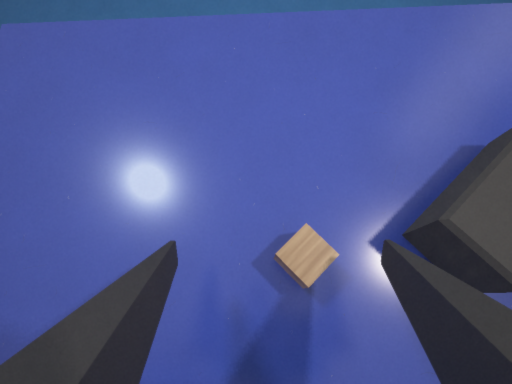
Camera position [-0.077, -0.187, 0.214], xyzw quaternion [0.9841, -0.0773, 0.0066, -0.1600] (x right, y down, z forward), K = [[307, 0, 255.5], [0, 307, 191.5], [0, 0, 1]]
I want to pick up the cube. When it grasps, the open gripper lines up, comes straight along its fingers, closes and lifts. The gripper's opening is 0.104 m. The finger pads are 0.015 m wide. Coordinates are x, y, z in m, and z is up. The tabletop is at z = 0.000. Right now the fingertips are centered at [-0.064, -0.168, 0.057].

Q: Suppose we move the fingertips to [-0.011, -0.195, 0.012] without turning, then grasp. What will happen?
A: A finger catches its edge, and pushes it aside.

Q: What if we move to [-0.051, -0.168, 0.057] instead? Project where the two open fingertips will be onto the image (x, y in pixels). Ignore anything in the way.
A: [201, 248] and [405, 247]

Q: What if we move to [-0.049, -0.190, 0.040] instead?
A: [215, 292] and [408, 292]
